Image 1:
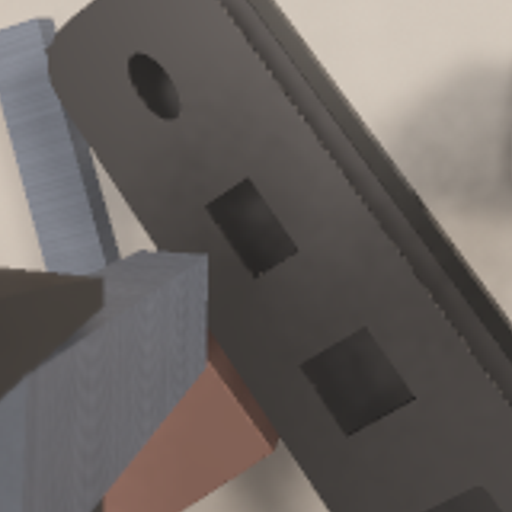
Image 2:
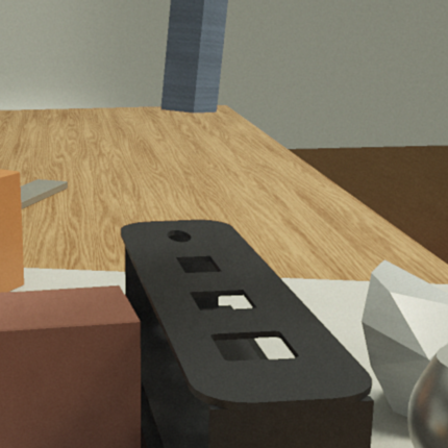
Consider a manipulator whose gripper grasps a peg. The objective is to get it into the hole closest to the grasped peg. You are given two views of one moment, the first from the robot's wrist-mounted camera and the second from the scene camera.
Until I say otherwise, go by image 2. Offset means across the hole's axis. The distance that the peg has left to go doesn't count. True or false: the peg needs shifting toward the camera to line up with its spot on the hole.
False

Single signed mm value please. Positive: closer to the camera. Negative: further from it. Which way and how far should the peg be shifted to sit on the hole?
-2

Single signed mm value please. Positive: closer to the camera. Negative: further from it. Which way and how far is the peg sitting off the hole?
2

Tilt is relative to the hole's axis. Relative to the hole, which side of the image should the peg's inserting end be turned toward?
Right

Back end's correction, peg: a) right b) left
b

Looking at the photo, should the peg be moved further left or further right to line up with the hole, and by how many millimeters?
Further right, 4 mm

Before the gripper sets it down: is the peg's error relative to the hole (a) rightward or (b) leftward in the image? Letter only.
b

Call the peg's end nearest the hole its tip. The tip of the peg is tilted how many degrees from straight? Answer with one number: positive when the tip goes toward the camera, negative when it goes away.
+4°
